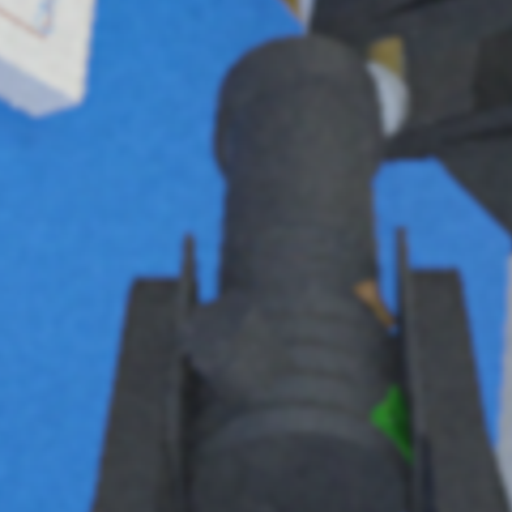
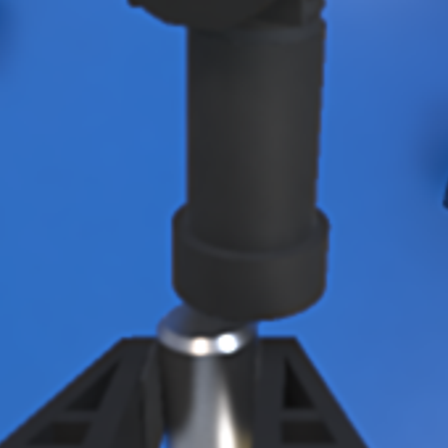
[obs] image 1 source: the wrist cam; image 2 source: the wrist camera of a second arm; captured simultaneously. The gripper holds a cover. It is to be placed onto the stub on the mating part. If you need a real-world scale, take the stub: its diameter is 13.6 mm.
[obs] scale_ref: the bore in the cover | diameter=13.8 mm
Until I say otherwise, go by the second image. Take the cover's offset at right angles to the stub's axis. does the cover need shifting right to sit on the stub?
no
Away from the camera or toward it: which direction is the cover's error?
Away from the camera.
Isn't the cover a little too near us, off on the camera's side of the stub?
No
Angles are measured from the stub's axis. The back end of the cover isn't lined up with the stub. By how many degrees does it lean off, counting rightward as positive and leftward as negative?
+3°
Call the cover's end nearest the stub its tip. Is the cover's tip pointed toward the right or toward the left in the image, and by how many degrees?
Toward the left, 3°
